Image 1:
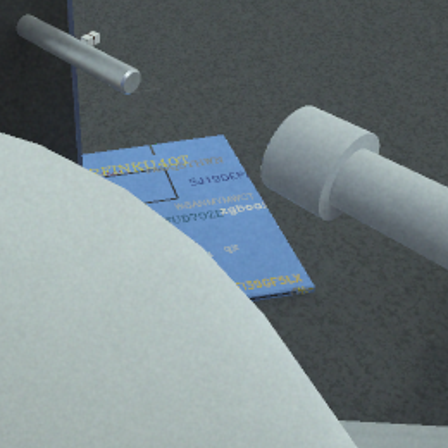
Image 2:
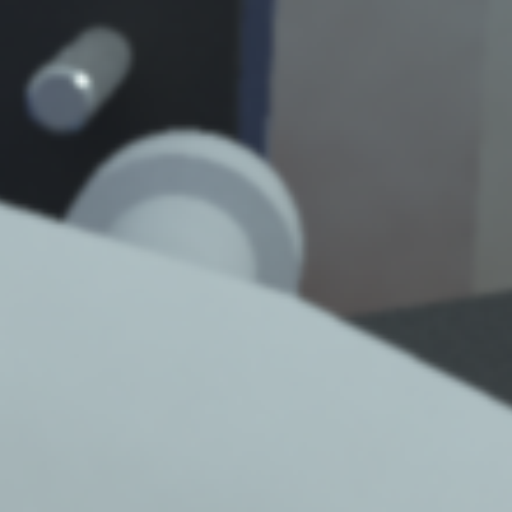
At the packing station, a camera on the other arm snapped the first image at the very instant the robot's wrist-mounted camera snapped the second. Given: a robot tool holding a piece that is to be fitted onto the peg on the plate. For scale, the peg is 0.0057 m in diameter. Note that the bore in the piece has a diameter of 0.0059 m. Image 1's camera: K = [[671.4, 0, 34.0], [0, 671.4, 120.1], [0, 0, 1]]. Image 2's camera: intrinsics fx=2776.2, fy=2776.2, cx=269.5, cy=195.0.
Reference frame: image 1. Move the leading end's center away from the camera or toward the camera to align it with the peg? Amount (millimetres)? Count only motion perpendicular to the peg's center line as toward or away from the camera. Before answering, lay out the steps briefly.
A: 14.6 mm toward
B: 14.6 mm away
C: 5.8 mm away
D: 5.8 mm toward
Leading end at [290, 147], peg at [132, 82]
Gap along the axis ≈ 29.6 mm
Pushed straight on, it lands at [175, 88]
Its miss has a component of 41.2 px away from the camera
Scale that way ≈ 2.83 px/mm
Offset = 41.2 / 2.83 = 14.6 mm
Answer: A
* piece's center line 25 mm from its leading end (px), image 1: [420, 213]
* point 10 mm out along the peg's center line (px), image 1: [167, 101]
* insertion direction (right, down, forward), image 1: [-0.59, -0.41, 0.70]
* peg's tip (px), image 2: [59, 100]
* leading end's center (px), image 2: [186, 247]
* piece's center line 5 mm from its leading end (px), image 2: [182, 258]
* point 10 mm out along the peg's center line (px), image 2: [46, 114]
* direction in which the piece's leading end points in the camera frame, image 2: [0.03, -0.15, 0.99]
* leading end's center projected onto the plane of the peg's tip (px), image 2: [208, 190]
